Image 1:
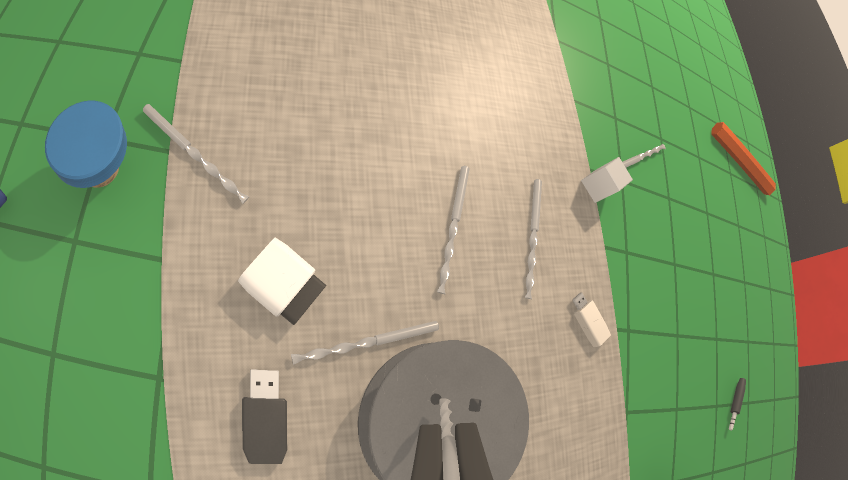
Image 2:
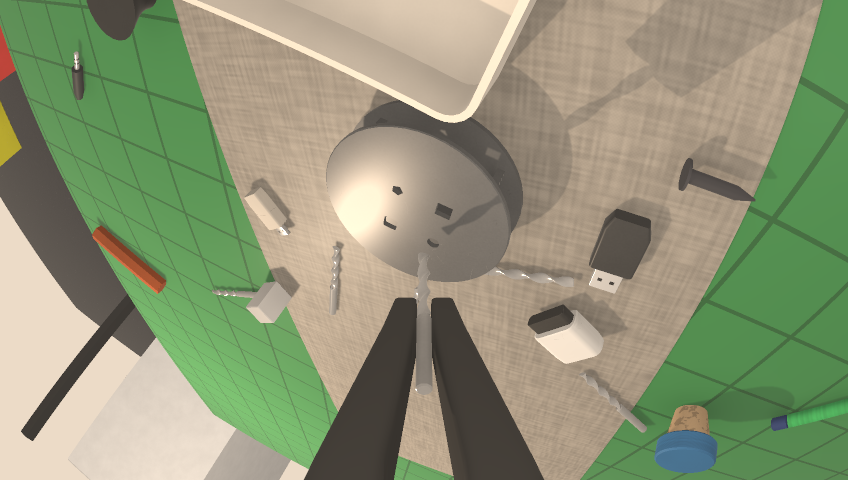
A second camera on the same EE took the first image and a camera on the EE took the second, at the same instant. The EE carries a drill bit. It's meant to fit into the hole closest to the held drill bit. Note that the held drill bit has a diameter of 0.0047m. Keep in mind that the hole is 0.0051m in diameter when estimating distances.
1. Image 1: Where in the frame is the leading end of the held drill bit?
[444, 400]
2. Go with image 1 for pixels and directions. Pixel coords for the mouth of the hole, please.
[436, 399]
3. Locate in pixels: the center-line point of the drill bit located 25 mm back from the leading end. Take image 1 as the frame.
[447, 425]
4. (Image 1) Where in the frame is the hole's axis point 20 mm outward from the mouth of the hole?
[456, 401]
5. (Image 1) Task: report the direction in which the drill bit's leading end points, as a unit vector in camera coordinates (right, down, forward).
[0.01, -0.03, 1.00]
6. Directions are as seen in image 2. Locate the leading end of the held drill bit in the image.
[423, 255]
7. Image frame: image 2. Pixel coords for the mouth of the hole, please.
[433, 243]
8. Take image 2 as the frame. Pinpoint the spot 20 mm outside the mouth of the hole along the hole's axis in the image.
[412, 279]
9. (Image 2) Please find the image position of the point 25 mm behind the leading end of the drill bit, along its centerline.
[423, 293]
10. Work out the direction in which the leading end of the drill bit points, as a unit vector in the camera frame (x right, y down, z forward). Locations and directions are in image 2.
[0.00, -0.50, 0.87]
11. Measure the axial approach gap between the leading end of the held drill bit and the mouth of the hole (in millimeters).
7.5
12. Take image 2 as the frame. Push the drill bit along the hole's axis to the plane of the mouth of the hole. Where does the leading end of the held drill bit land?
[431, 242]
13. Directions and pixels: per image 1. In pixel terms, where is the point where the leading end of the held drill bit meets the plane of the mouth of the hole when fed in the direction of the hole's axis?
[437, 399]
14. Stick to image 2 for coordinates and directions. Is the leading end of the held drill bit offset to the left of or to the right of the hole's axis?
left
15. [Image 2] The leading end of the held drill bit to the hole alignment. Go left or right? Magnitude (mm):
0.7 mm right
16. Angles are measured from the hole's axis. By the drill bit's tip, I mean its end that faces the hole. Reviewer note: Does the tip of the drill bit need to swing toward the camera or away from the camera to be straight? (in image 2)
The tip needs to swing 24° toward the camera.
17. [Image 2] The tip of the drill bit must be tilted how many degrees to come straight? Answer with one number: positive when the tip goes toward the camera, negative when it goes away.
+24°
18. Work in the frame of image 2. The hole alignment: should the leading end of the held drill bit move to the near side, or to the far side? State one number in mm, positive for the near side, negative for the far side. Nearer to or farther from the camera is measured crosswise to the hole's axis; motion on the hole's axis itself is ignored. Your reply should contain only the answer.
0.0
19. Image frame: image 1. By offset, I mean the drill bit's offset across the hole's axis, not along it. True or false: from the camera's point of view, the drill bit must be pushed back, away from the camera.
False
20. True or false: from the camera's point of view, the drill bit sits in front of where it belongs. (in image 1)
False
